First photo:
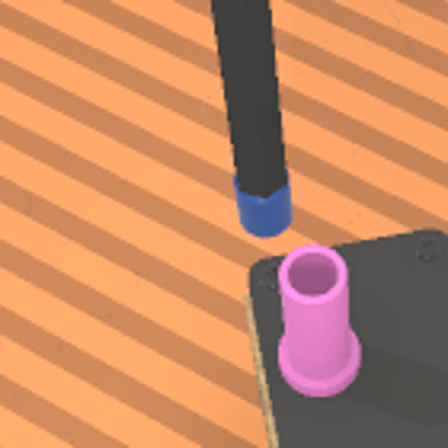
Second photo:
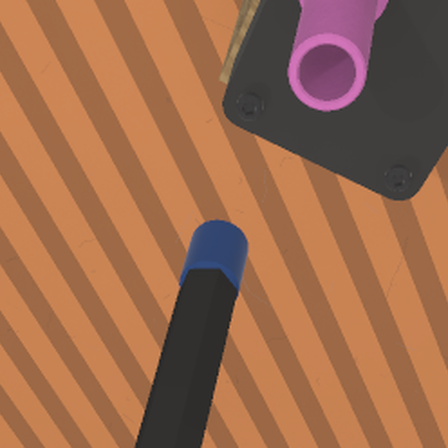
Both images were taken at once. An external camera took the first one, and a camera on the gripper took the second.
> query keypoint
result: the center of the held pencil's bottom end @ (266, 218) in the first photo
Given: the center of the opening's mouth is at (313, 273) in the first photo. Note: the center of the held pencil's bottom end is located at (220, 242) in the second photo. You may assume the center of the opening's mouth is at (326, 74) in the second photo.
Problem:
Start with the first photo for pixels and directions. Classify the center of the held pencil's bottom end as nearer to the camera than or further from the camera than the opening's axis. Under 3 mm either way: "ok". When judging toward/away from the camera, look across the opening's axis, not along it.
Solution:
nearer
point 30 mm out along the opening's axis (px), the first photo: (306, 186)
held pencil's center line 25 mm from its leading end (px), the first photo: (255, 130)
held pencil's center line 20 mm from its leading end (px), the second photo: (200, 322)
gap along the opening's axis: 40.0 mm
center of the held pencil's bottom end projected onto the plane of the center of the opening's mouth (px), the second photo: (254, 109)
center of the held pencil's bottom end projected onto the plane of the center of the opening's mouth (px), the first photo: (280, 331)

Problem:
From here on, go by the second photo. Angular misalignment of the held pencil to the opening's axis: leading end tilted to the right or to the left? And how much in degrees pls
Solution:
0°

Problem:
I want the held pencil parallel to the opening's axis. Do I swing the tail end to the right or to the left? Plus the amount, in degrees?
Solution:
0°
